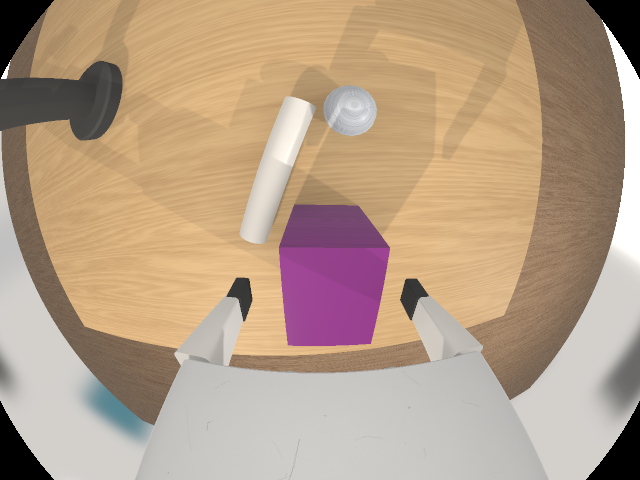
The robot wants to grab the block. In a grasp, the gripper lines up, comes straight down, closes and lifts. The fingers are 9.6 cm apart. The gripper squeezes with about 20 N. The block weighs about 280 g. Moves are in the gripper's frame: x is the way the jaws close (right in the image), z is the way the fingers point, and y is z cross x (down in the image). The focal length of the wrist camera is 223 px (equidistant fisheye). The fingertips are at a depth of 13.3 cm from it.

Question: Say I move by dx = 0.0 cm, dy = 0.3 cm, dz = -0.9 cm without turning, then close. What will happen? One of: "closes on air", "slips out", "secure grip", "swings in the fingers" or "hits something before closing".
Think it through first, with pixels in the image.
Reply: Open fingertips: [248, 301] and [405, 301]
Their height above the table: 7.6 cm
Way in: clear.
The fingers overlap it by 0.8 cm from their tips.
Width at the pads: 5.2 cm
Once gripped, the pads press on it head-on.
Weight: about 280 g
Center of mass: [328, 267], 0.6 cm horizontally from the middle of where it's gripped
The pads can hold that.
Answer: secure grip
